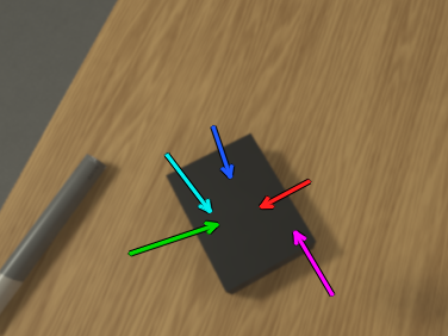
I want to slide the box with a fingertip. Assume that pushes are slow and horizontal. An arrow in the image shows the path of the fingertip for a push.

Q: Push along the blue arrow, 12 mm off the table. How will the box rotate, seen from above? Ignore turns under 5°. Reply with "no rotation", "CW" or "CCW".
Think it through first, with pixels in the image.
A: The push goes from [213, 127] to [230, 176].
In the image, it goes mostly down.
The center of mass is at [241, 213].
The push's line passes through the center of mass.
Pushing down, through the center of mass, slides it with almost no turn.
Answer: no rotation
